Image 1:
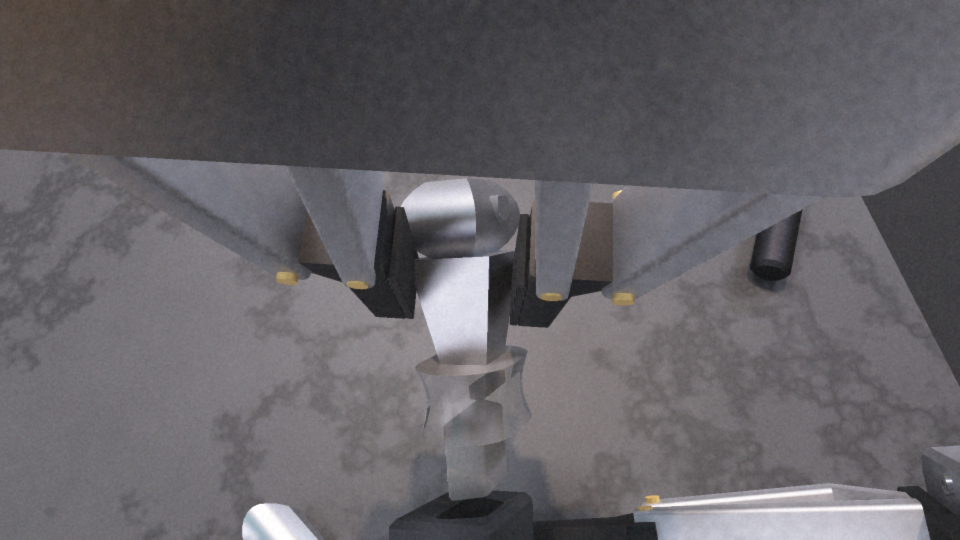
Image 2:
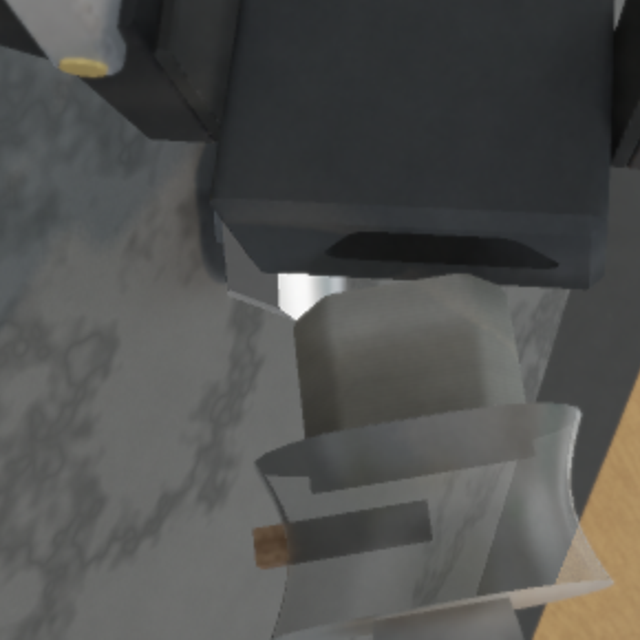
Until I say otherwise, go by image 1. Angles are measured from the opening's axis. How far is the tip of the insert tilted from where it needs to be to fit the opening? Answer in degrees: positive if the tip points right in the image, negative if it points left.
+4°
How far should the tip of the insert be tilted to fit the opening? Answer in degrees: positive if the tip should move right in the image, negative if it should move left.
-4°
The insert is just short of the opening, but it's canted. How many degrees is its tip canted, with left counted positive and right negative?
-4°
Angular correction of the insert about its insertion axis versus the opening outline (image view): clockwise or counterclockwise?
counterclockwise
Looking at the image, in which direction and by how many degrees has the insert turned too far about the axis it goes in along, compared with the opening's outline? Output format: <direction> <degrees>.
clockwise 4
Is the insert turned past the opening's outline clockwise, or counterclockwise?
clockwise
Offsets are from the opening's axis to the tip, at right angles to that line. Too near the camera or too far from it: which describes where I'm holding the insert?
Too far from it.
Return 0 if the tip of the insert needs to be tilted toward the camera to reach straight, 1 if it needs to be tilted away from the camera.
0
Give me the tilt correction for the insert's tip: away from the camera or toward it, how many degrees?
Toward the camera, 13°
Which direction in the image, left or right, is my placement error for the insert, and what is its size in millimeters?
Right, 2.3 mm
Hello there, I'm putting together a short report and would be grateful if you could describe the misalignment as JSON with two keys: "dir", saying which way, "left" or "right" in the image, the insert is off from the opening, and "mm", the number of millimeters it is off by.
{"dir": "right", "mm": 2.3}
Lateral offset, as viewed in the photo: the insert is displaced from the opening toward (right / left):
Right
